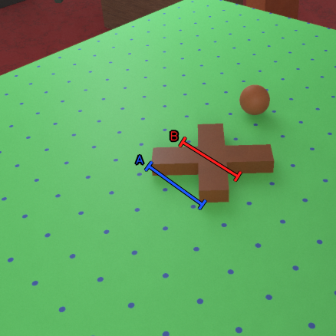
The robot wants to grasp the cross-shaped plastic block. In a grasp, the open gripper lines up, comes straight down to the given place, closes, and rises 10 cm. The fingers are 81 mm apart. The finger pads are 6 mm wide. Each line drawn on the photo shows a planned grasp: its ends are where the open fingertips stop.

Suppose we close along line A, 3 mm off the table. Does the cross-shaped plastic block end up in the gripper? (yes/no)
no
